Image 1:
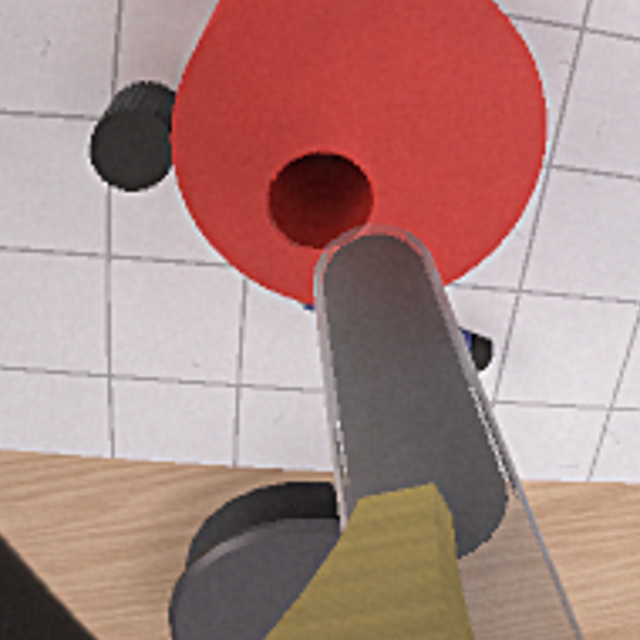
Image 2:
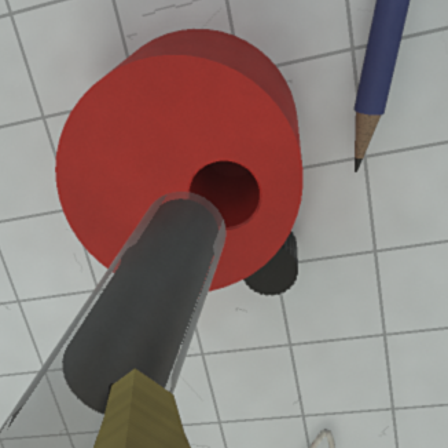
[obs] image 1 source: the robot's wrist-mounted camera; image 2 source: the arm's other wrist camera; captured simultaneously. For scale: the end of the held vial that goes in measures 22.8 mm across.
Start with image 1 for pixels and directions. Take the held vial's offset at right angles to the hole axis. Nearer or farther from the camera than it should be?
nearer

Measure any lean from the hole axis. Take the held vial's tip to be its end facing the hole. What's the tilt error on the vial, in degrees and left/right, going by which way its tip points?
2° left

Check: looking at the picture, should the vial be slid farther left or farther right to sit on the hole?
Farther left

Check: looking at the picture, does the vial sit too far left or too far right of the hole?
Too far right

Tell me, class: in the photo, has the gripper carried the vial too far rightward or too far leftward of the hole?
It has carried it too far rightward.

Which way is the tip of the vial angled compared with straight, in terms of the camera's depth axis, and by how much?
Away from the camera, 3°

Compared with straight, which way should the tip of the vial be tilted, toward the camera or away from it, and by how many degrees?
Toward the camera, 3°

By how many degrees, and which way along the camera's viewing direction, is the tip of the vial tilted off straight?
3° away from the camera
